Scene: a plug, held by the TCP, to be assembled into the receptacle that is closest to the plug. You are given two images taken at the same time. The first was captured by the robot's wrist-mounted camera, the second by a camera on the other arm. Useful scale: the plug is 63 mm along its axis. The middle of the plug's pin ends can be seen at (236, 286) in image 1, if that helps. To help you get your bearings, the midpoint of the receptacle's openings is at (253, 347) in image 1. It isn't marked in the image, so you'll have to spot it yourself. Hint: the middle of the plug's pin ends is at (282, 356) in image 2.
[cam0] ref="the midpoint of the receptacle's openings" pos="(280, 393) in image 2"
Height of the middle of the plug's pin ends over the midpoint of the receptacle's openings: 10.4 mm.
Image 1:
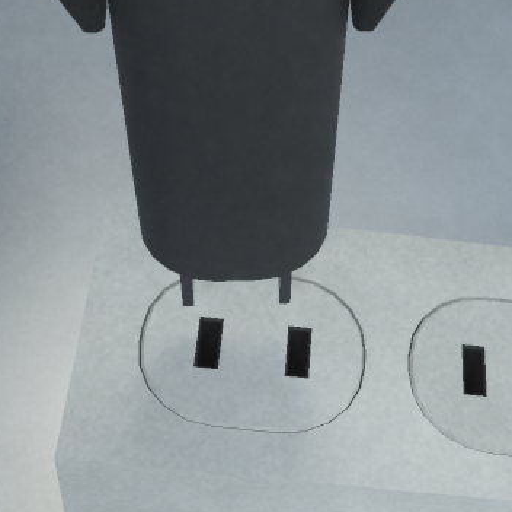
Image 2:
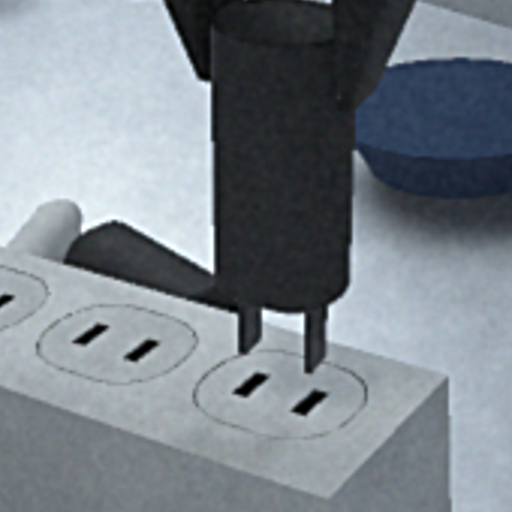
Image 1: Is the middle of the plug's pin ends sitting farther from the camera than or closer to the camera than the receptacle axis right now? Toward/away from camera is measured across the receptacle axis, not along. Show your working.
Image 1: tip at (236, 286), receptacle at (253, 347)
Image 2: tip at (282, 356), receptacle at (280, 393)
Let g be the gap along the axis, d the offset away from image 1's camera, and s the offset to the right in image 1
s ≈ -3.4 mm
In image 1 it looks 7.7 mm out along the axis: 0.5 g + 0.86 d + 0.02 s = 7.7
In image 2 it looks 6.4 mm out along the axis: 0.84 g - 0.44 d + 0.33 s = 6.4
Solving: g = 10.5 mm, d = 2.9 mm
Final answer: farther
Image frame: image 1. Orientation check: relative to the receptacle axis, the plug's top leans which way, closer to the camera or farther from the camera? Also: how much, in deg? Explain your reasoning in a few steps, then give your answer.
If it were straight, the plug would be seen about 33° from end-on
It's seen about 34° from end-on
Its top leans 34 - 33 = 1° farther from the camera, so its tip points closer to the camera
Final answer: 1° farther
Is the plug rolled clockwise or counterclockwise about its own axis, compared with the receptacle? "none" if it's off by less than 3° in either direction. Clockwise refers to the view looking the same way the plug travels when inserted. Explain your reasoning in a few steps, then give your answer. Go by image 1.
Across its tip, its midline runs from (183, 288) to (289, 285)
Matched to the receptacle, that would run from (183, 283) to (289, 290)
So it's rolled about 6° counterclockwise
Final answer: counterclockwise
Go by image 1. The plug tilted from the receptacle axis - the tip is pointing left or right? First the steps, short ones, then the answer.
Tip at (236, 286)
30 mm back along its center line: (232, 138)
If it were straight, that would be at (252, 140)
The difference has a component of 20.0 px left
At about 8.97 px/mm, that's 20.0 / 8.97 = 2.2 mm
Its top leans asin(2.2 / 30) = 4° that way, so its tip points right
Final answer: right
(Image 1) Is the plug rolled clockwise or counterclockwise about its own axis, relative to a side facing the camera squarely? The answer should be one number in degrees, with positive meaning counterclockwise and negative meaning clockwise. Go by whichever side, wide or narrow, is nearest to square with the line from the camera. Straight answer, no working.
0
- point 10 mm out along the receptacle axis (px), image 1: (259, 309)
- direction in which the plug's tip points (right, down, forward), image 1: [-0.06, 0.57, 0.82]
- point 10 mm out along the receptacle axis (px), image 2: (276, 346)
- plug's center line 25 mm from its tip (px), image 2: (282, 232)
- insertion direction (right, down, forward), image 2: [-0.04, 0.86, 0.51]
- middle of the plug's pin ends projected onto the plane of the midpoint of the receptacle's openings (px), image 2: (286, 406)
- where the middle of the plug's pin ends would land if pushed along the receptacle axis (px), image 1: (231, 326)
